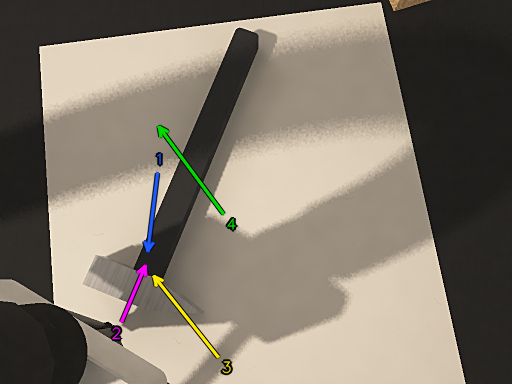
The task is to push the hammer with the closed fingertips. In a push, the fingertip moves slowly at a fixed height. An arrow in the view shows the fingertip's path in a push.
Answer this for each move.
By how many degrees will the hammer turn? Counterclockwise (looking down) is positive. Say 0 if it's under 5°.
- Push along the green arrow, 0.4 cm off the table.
28
